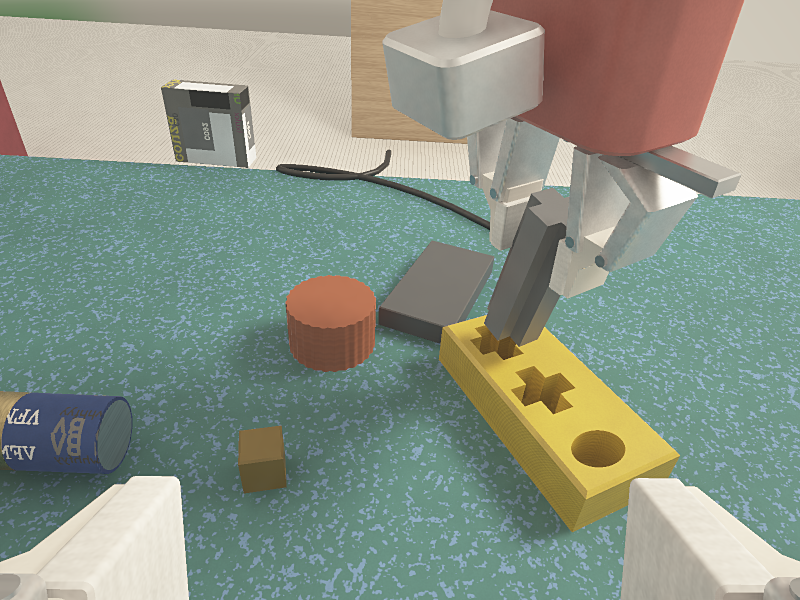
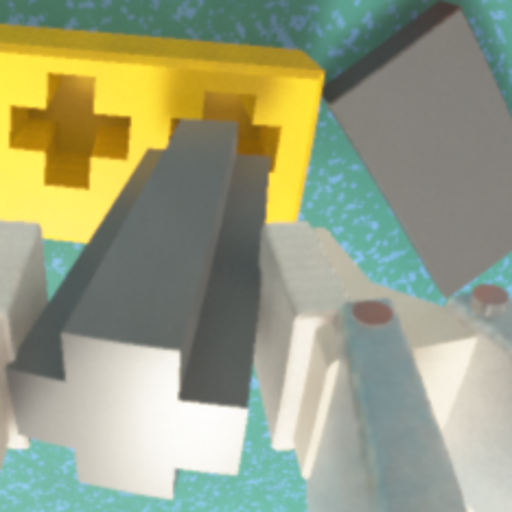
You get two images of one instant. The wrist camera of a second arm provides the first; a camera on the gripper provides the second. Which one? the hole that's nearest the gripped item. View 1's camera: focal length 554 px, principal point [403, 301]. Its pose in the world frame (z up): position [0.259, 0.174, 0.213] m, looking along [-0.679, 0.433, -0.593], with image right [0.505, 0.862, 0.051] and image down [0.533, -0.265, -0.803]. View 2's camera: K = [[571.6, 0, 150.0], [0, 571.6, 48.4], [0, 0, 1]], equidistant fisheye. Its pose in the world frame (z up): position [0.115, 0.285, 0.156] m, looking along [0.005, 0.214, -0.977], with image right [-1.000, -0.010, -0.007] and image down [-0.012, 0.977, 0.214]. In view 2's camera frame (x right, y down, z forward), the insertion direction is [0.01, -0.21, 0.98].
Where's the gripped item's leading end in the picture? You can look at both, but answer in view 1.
[512, 323]

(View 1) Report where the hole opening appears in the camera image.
[498, 340]

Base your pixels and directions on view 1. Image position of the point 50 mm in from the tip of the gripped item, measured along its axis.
[544, 251]

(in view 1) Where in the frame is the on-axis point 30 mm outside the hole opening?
[507, 294]

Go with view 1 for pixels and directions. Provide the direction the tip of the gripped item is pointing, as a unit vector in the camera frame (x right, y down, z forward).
[-0.14, 0.67, 0.73]

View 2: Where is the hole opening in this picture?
[224, 146]

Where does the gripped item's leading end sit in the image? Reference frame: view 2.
[207, 177]

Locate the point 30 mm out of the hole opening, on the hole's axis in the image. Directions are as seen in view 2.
[241, 202]

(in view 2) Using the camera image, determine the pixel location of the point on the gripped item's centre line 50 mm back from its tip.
[162, 313]

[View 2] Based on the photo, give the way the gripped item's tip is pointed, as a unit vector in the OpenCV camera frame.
[0.22, -0.19, 0.96]

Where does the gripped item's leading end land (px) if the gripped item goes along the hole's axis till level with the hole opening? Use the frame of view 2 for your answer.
[202, 152]

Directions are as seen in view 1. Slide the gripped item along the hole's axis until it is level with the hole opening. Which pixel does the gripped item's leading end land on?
[507, 345]

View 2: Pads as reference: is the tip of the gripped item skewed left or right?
Right

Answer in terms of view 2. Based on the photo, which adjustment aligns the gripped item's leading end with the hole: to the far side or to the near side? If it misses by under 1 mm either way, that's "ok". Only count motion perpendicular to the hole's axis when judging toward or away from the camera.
ok

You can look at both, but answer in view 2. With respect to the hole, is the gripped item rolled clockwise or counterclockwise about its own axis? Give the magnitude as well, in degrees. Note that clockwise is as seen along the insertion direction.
Counterclockwise, 5 degrees

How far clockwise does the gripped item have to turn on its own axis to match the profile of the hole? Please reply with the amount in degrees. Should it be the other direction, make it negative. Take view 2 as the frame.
+5

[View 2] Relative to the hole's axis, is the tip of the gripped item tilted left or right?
Right

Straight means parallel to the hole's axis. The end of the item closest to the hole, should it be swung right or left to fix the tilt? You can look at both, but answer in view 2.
It should be swung left.

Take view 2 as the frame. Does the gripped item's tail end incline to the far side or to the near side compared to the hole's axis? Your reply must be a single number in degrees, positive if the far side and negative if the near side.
-4

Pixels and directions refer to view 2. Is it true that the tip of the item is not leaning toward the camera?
Yes

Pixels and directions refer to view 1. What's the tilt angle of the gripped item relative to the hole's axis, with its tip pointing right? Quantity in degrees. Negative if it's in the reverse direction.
-8

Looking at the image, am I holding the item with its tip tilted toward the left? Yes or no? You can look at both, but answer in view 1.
Yes
